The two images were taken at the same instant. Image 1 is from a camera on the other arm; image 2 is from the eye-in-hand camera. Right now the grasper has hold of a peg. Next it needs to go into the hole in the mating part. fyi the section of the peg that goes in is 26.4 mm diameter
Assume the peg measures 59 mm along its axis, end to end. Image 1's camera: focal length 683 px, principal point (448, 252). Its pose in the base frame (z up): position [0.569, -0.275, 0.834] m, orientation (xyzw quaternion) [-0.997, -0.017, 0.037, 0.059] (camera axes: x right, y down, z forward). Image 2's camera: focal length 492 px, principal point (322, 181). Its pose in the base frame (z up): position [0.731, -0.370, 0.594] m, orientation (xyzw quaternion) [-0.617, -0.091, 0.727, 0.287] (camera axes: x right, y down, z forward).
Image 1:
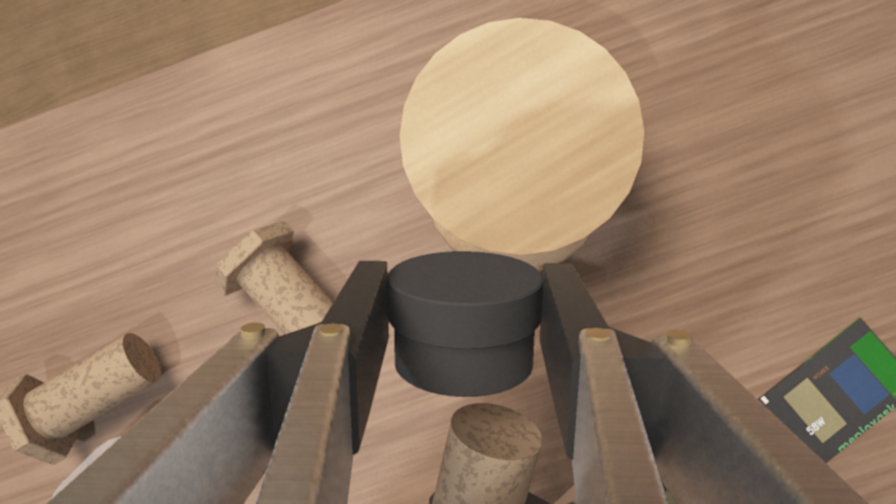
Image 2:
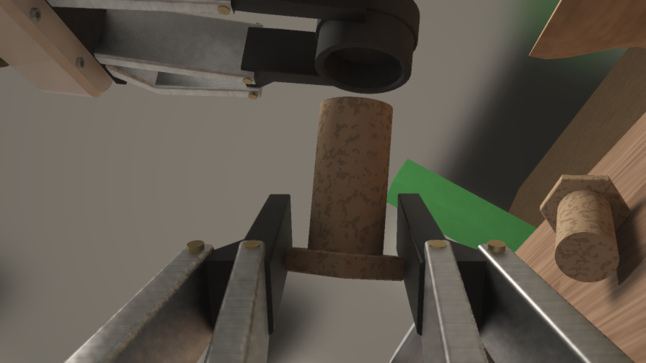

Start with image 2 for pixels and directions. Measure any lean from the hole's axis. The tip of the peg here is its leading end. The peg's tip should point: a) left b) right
b
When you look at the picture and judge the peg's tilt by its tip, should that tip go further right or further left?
The tip should go further right.
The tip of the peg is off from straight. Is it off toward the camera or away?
toward
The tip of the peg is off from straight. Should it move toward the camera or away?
away
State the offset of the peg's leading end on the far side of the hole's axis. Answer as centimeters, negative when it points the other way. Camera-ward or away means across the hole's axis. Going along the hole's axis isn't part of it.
-0.95
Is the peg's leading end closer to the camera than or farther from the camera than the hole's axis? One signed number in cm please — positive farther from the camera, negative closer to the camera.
-0.95
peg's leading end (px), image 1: (496, 429)
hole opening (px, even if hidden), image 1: (463, 362)
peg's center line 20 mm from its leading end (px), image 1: (482, 486)
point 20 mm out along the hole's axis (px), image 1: (462, 426)
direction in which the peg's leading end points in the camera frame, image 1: [0.19, -0.92, -0.34]
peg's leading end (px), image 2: (356, 107)
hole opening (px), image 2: (362, 71)
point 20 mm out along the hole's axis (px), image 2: (356, 117)
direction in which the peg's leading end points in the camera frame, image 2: [0.08, -0.99, 0.12]
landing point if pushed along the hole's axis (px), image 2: (362, 57)
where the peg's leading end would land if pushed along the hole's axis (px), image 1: (498, 364)
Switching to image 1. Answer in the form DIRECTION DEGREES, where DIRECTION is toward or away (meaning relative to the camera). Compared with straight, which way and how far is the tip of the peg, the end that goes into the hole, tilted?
toward 2.0
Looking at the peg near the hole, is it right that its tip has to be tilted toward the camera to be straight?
No
